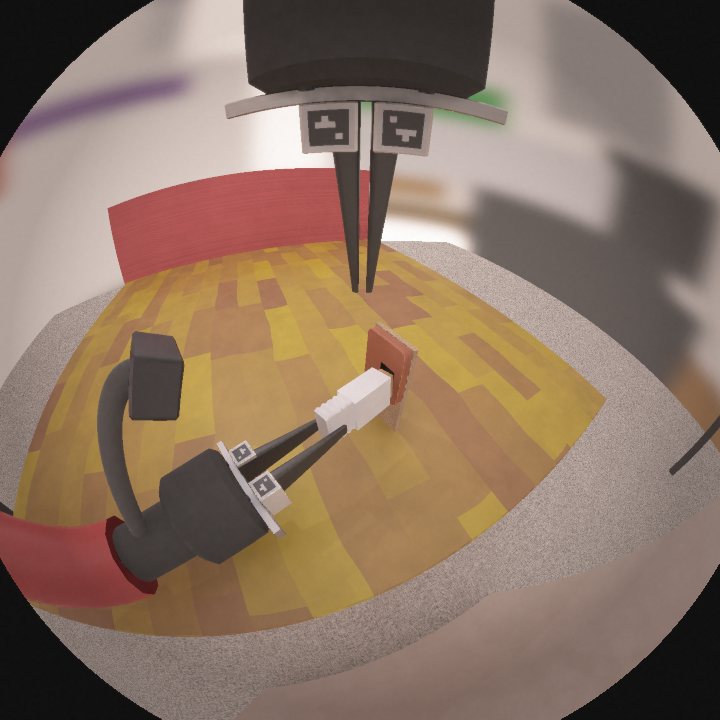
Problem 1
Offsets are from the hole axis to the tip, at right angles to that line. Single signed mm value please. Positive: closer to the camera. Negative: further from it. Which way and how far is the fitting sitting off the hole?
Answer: 4.3
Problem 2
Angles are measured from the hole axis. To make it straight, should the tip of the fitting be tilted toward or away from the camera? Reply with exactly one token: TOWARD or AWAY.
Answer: TOWARD
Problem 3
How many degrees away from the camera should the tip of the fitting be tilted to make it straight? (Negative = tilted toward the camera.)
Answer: -4°
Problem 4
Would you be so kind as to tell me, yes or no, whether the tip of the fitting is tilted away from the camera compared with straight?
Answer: Yes
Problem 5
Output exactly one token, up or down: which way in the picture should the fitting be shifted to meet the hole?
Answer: up
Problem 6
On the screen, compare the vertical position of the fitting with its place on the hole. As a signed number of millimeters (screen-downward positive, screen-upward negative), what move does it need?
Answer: -3.2 mm
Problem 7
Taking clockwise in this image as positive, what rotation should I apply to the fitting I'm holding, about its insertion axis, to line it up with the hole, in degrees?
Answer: +7°
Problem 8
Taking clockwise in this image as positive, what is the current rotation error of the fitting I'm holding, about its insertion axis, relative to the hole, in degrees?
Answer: -7°
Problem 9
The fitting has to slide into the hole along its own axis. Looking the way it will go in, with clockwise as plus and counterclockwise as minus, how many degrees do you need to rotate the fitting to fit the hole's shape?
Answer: +7°
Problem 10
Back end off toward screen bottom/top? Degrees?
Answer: Toward screen bottom, 9°
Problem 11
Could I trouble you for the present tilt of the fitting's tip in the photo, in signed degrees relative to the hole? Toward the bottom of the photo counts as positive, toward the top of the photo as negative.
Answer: -9°
